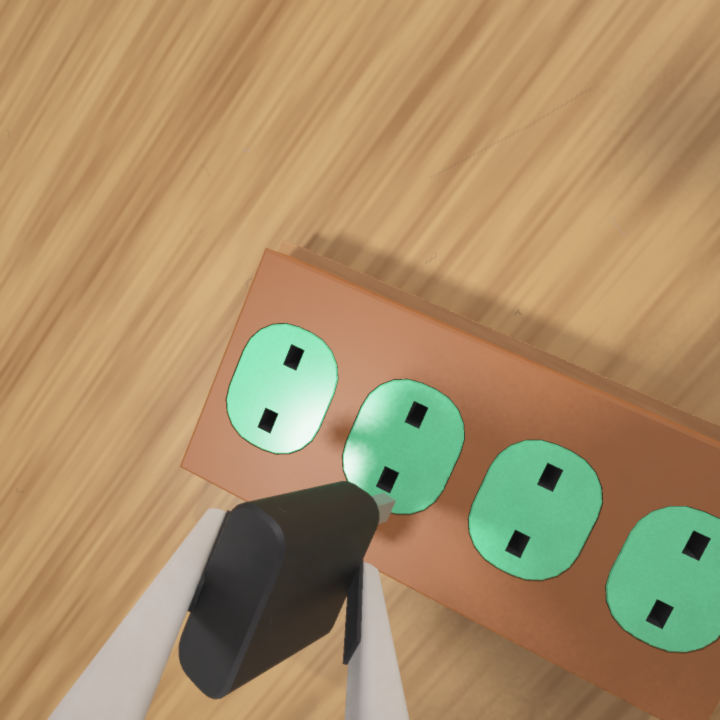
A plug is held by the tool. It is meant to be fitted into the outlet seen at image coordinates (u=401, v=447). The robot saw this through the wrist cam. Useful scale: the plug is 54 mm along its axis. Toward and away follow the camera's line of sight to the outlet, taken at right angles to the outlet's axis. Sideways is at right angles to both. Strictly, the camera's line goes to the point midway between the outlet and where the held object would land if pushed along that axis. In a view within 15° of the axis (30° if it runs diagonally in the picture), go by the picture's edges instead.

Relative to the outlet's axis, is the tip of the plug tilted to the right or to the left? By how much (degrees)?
20° right

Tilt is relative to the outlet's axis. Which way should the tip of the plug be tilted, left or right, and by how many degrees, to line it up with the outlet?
Left, 20 degrees

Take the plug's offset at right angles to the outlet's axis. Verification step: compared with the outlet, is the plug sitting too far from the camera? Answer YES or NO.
YES

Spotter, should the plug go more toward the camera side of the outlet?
Yes

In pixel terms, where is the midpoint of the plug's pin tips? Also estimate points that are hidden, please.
[370, 542]

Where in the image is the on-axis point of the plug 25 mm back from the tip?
[315, 565]

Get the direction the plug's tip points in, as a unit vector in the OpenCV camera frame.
[0.52, 0.07, 0.85]

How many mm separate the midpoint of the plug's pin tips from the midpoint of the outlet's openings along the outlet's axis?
Can't tell exactly when looking along the axis: probably 7 to 26 mm. A look from the side would settle it.

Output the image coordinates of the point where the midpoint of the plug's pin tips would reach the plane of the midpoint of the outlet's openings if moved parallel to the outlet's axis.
[385, 514]
